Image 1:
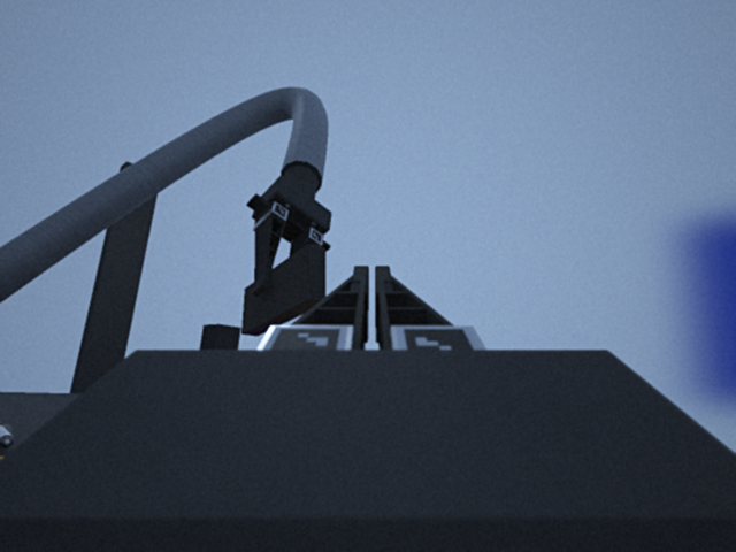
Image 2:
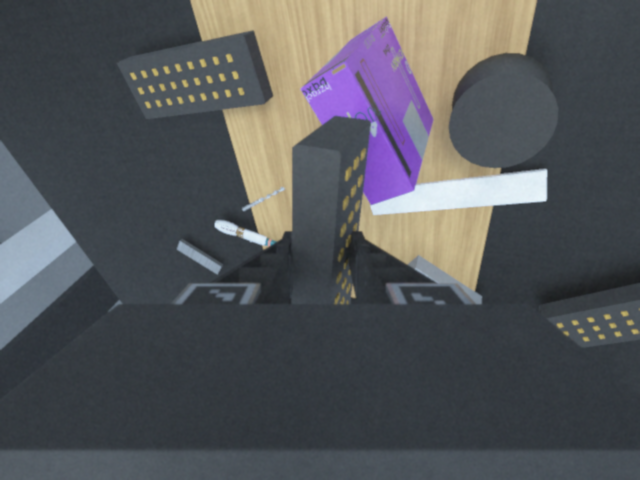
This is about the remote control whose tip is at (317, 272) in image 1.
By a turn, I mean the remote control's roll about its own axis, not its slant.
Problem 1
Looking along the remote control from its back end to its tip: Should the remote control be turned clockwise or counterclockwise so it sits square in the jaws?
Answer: counterclockwise

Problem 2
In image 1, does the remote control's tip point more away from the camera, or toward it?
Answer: toward

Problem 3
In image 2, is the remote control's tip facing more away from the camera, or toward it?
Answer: away
